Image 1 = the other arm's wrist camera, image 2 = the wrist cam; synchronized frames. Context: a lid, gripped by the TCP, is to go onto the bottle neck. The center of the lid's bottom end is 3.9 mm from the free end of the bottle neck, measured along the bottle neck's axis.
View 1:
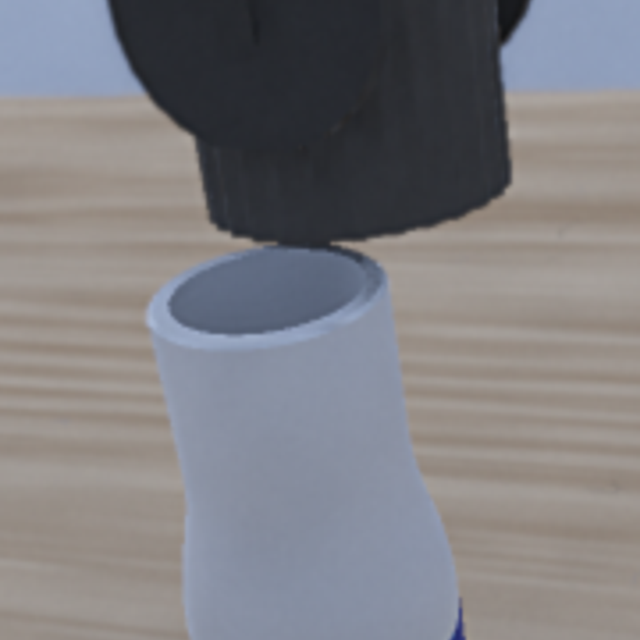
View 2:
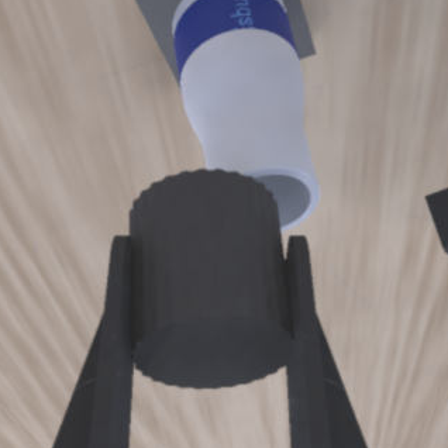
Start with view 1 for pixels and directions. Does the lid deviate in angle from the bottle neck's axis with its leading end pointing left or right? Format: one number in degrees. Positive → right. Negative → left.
0
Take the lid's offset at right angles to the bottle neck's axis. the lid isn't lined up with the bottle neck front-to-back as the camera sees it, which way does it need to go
forward, toward the camera
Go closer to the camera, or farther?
Closer.
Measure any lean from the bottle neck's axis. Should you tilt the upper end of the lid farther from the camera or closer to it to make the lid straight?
closer
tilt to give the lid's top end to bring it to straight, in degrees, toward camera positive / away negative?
+4°
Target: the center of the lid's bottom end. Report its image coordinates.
(360, 193)
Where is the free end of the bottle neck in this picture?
(267, 289)
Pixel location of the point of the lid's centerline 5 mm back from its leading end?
(352, 137)
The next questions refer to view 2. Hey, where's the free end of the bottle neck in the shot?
(267, 204)
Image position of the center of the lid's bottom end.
(203, 216)
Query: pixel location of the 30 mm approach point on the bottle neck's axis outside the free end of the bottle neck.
(296, 344)
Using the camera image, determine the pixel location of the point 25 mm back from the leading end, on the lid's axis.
(212, 340)
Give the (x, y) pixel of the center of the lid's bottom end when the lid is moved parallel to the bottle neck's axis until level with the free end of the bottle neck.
(201, 200)
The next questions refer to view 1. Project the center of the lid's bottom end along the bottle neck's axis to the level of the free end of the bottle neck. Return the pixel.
(366, 234)
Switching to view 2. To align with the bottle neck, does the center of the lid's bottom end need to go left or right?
Right
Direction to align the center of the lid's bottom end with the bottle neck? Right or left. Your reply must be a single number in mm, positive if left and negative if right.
-11.8
